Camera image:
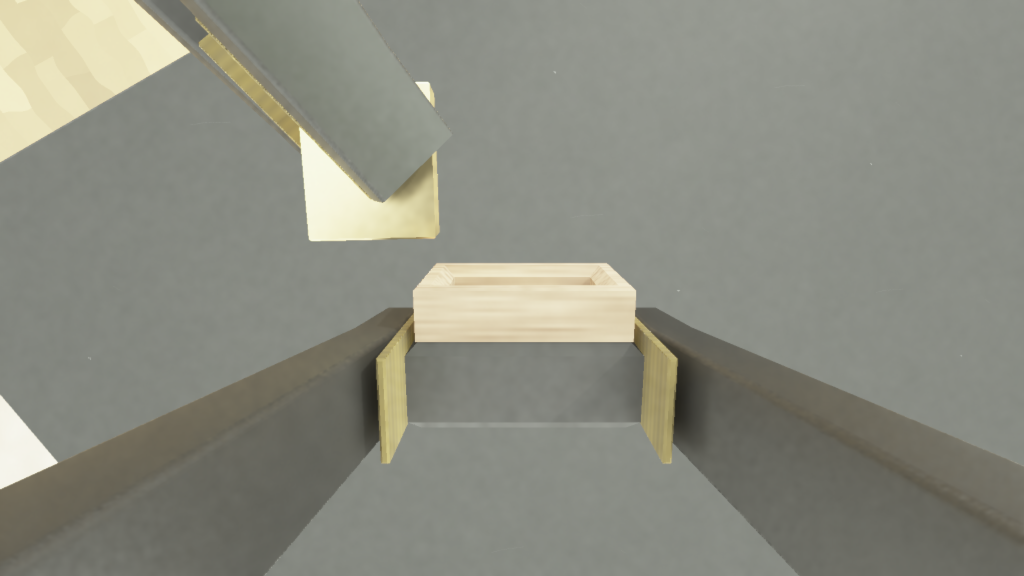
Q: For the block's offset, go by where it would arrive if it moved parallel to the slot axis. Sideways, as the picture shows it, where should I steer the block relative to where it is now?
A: Further right
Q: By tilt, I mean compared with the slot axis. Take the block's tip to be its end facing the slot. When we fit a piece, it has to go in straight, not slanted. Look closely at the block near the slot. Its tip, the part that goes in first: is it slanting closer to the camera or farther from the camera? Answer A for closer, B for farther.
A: A
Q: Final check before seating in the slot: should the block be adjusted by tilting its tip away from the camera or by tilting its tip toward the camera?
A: It should be adjusted by tilting its tip 2° away from the camera.
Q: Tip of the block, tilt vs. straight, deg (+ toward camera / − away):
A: 2°
